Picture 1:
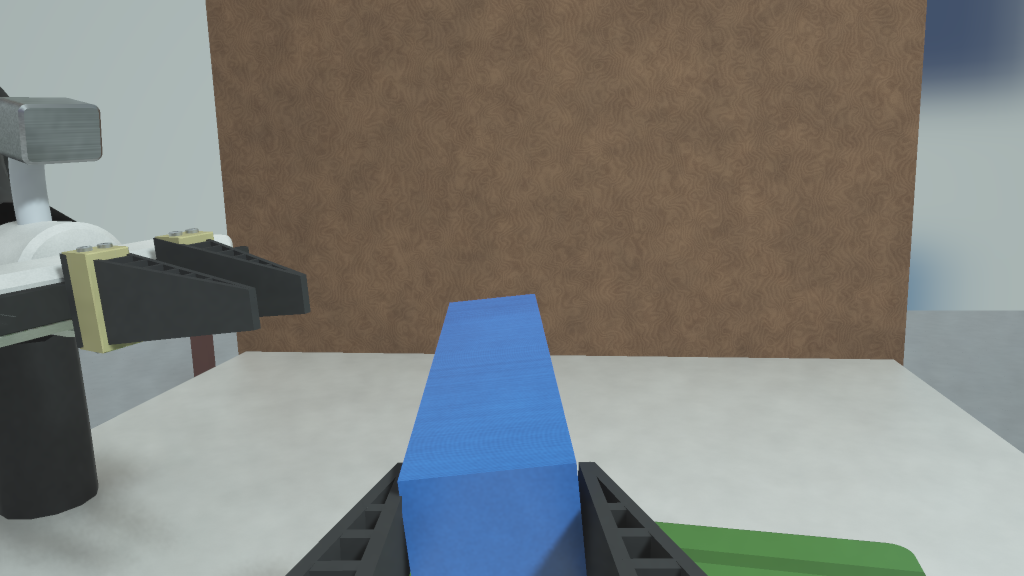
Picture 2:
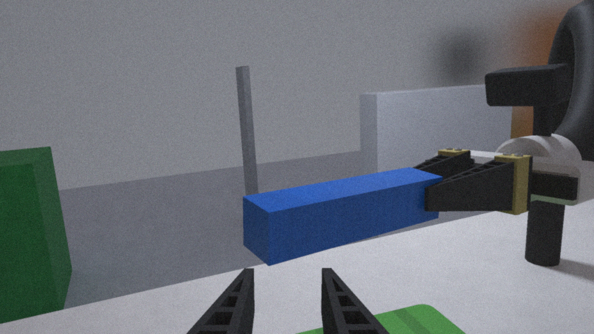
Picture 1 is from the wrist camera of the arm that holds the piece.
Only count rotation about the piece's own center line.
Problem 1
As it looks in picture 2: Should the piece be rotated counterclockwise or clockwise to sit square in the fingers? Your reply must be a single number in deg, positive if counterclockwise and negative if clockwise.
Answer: 6
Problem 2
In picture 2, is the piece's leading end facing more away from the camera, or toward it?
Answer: Toward
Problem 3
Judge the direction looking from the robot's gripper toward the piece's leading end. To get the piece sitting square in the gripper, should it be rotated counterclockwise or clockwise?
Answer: Clockwise
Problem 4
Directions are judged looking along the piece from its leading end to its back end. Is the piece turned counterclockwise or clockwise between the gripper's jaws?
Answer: Clockwise
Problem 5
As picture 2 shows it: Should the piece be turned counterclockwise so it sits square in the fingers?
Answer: Yes
